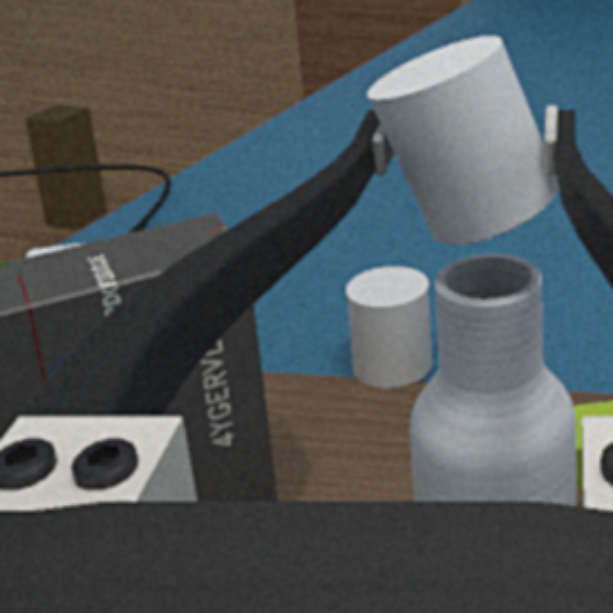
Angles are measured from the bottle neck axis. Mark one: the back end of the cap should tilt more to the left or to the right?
right
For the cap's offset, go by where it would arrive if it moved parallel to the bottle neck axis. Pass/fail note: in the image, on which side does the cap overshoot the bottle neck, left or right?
Right
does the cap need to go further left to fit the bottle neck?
yes
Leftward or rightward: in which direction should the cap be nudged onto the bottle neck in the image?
Leftward
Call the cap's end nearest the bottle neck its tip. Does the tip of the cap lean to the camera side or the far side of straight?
It leans to the camera side, by 2°.
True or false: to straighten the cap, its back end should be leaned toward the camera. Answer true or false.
true
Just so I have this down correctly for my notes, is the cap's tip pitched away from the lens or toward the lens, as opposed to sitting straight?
Toward
